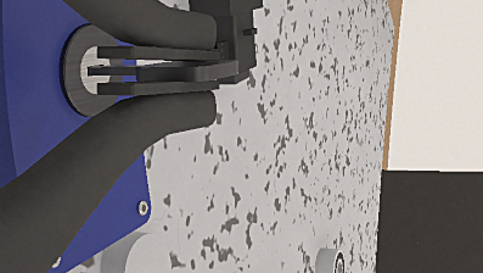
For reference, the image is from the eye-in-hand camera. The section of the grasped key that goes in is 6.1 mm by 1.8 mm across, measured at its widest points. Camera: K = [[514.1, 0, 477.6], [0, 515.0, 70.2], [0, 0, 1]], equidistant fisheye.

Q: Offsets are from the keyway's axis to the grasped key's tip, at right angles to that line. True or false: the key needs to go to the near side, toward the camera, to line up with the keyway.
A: False
